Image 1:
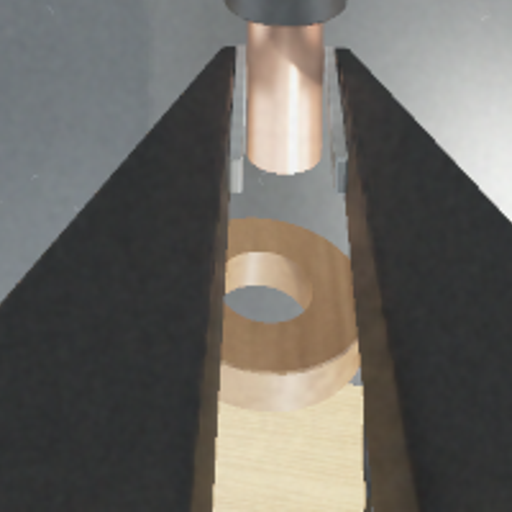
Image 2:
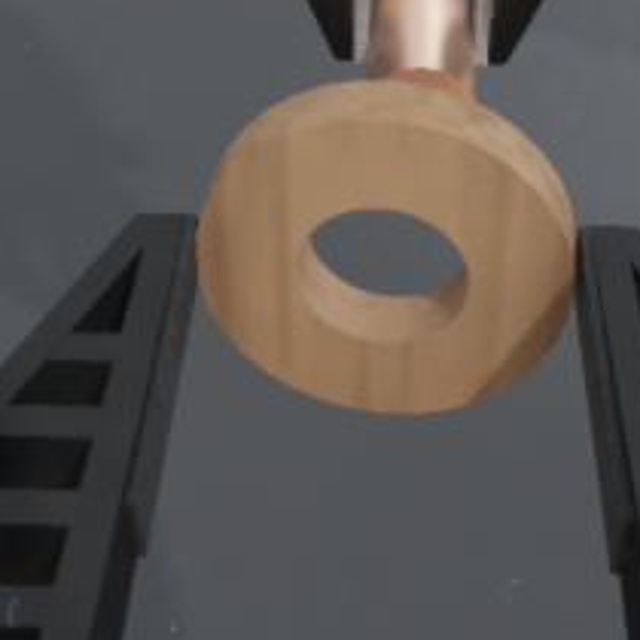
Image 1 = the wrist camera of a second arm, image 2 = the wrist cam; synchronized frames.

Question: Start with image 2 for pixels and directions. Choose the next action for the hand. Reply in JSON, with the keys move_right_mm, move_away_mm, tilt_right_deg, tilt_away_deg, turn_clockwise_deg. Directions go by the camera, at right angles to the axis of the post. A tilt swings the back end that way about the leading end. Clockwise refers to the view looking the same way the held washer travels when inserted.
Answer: {"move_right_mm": 2.9, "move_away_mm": 1.9, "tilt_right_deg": 6, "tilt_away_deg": 0, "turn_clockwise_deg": 0}
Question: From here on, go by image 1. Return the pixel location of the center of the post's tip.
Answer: [284, 151]
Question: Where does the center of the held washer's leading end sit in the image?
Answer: [264, 285]
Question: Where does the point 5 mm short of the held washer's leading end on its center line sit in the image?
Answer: [261, 313]
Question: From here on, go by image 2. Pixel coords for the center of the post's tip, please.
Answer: [420, 114]
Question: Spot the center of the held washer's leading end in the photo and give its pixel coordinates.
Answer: [389, 233]
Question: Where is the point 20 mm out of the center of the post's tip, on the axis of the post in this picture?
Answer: [421, 236]
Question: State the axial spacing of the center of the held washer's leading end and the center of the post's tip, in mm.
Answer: 21.9 mm
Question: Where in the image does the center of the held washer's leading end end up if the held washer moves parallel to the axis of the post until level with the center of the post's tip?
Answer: [393, 99]
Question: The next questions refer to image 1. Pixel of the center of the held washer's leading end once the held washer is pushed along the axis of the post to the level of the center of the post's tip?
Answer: [265, 158]
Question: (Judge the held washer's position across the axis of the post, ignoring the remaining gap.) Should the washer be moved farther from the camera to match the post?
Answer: Yes
